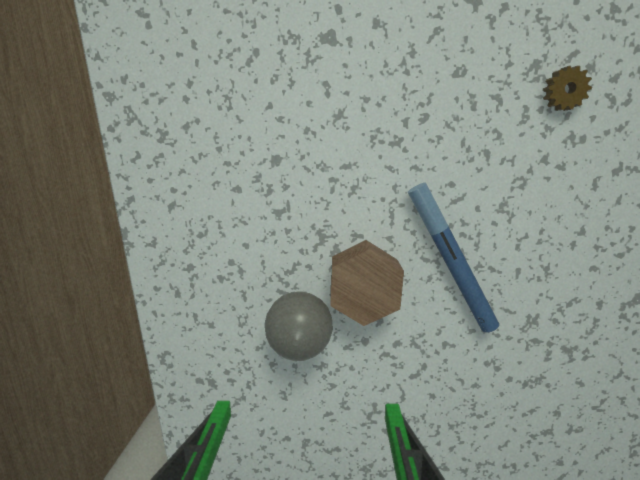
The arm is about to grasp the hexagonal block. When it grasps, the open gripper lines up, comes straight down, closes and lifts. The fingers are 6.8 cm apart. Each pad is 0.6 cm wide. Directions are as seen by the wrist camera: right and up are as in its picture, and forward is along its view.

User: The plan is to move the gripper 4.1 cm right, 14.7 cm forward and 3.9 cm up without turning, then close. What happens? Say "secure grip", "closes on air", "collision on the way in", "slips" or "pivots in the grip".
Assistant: secure grip
